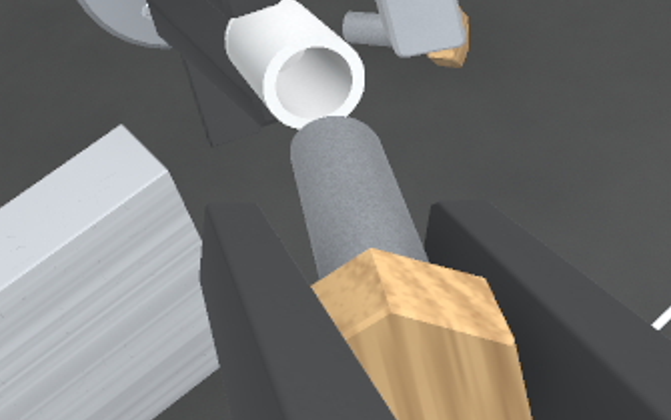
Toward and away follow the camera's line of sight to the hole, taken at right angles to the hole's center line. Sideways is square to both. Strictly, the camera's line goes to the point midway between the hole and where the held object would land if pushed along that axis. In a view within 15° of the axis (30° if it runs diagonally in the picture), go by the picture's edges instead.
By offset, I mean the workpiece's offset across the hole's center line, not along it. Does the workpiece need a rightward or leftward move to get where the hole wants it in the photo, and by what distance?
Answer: Rightward, 5 mm

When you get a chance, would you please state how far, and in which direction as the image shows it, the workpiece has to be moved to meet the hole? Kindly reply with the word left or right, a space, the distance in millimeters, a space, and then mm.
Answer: right 5 mm

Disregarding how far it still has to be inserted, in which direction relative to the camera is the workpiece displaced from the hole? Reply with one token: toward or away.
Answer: toward

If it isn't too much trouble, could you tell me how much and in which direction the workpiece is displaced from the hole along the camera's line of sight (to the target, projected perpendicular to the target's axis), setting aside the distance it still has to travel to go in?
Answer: 7 mm toward the camera

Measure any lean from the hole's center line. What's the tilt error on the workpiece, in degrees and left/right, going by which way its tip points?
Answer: 14° right
